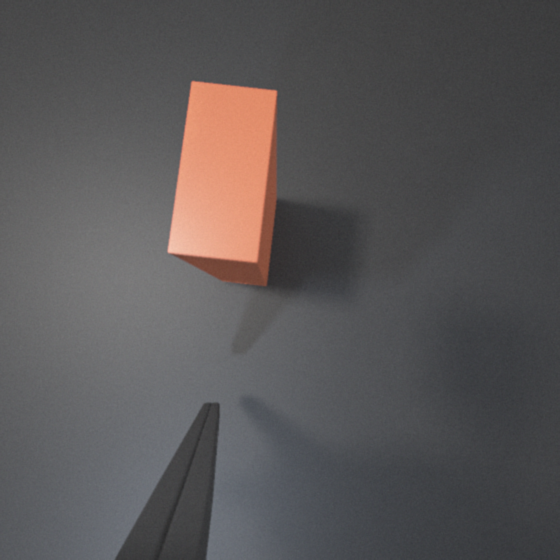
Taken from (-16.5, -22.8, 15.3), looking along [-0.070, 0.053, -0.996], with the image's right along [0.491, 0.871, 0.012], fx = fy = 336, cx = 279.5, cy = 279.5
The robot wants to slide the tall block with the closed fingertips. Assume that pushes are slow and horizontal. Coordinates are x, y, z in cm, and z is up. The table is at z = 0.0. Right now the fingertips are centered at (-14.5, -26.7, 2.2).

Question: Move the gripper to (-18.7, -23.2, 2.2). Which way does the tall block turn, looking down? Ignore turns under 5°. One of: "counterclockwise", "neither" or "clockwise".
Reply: neither

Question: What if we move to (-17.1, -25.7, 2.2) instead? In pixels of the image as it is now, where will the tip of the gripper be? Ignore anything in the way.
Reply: (200, 332)

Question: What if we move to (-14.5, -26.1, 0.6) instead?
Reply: (231, 388)

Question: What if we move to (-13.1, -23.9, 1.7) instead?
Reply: (291, 398)
